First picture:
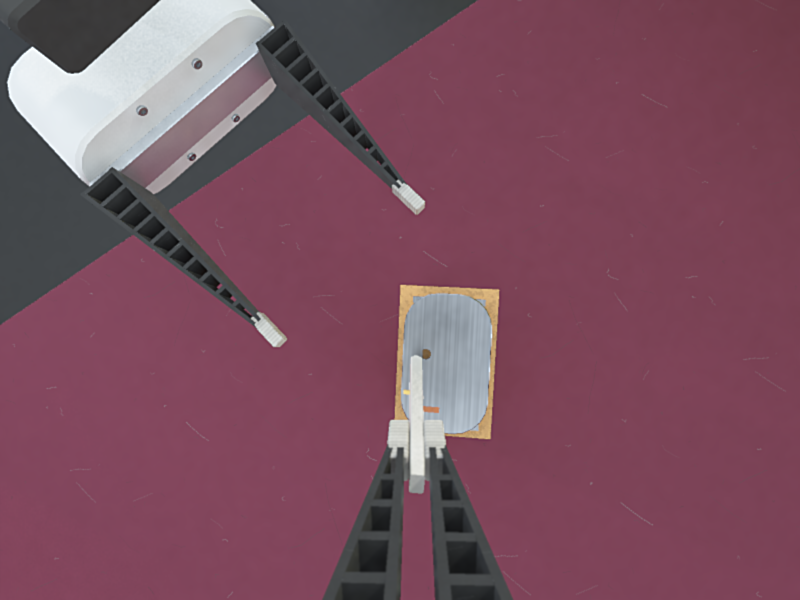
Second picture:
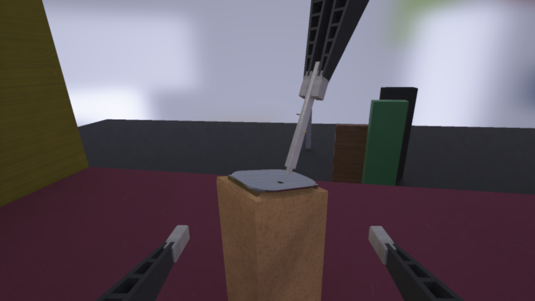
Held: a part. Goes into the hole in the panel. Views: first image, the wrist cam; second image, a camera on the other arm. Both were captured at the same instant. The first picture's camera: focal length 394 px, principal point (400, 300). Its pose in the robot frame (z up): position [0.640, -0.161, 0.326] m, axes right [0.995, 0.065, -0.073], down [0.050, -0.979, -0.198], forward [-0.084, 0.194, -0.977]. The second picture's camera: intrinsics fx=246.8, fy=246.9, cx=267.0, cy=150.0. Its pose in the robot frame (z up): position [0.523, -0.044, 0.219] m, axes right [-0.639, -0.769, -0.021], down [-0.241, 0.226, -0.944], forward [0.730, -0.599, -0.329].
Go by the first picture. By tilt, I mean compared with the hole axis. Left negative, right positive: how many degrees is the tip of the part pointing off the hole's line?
-2.8°
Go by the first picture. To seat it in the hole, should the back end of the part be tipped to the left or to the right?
left
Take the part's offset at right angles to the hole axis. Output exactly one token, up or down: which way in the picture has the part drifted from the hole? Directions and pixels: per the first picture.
down
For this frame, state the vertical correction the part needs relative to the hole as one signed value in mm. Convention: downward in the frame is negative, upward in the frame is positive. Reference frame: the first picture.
+1 mm
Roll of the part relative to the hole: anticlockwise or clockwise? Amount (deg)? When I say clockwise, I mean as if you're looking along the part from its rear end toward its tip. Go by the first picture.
1.9° clockwise
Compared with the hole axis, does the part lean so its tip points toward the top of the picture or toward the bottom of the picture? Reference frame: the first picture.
up
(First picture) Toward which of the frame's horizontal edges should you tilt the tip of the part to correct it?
Toward the bottom edge
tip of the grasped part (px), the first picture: (415, 359)
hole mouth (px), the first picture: (425, 354)
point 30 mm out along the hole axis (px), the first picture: (424, 369)
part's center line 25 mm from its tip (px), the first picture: (416, 385)
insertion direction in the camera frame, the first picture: [0.09, -0.06, 0.99]
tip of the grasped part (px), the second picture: (288, 174)
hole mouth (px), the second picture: (280, 182)
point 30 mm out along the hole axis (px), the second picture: (288, 140)
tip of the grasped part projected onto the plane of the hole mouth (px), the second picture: (286, 184)
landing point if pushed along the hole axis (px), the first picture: (416, 356)
